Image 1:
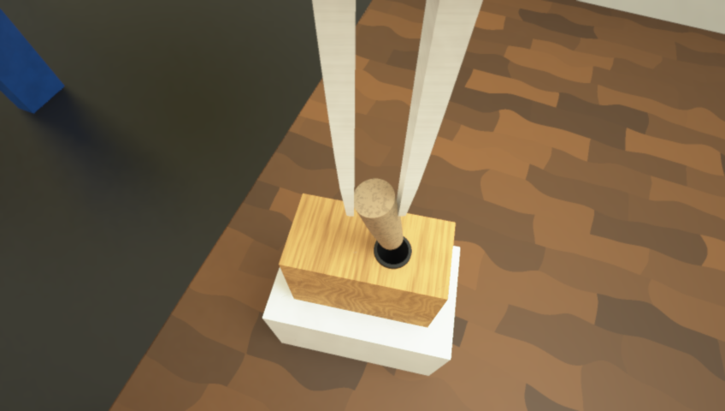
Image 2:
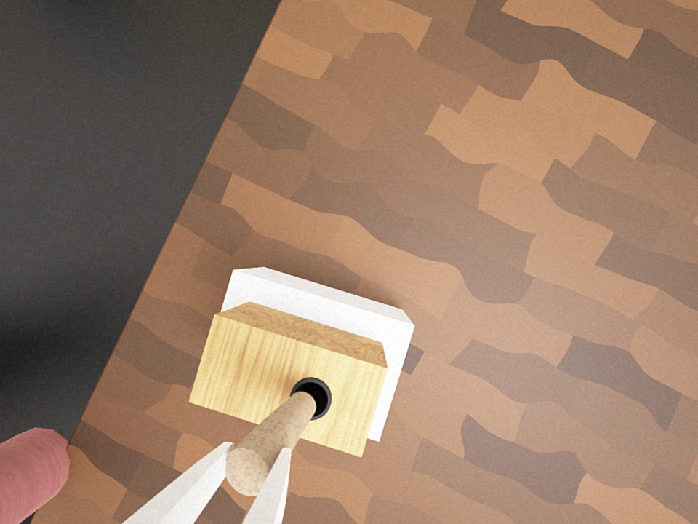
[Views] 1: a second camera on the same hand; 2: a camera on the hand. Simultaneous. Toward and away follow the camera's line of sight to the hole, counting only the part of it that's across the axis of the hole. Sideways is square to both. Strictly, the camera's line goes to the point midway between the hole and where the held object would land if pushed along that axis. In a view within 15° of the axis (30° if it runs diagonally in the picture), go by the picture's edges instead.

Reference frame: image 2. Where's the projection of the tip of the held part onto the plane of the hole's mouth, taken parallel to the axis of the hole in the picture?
(306, 396)
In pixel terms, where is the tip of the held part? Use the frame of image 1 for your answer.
(390, 237)
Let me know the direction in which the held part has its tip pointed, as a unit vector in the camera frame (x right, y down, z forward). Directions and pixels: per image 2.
[0.27, -0.11, 0.96]
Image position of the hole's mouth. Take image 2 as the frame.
(310, 399)
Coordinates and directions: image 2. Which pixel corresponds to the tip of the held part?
(302, 404)
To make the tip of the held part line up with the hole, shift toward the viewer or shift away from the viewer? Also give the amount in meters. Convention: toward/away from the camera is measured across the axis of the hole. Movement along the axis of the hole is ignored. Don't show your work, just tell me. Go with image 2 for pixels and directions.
0.0008 m away
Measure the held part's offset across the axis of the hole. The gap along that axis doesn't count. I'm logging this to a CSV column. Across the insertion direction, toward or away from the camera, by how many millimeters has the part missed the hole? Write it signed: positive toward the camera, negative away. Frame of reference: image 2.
0.8
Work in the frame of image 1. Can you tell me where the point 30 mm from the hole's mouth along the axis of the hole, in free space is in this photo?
(399, 220)
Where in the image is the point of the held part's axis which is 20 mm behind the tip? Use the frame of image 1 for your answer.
(384, 222)
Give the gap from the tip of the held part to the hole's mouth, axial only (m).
0.0108
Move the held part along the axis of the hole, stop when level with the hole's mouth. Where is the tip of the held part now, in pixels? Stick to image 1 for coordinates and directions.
(388, 247)
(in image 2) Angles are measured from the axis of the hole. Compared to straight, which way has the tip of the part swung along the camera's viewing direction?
Toward the camera
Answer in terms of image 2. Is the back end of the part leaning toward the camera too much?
No
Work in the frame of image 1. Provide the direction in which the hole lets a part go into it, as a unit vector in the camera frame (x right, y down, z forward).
[-0.02, 0.51, 0.86]
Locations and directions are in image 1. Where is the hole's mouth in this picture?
(392, 249)
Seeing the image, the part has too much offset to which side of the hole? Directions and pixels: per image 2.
The left
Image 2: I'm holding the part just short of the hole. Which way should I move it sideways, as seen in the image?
Right.
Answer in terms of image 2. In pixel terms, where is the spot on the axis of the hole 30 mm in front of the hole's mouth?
(299, 428)
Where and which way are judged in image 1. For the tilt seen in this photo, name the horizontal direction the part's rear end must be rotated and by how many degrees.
Right, 11°
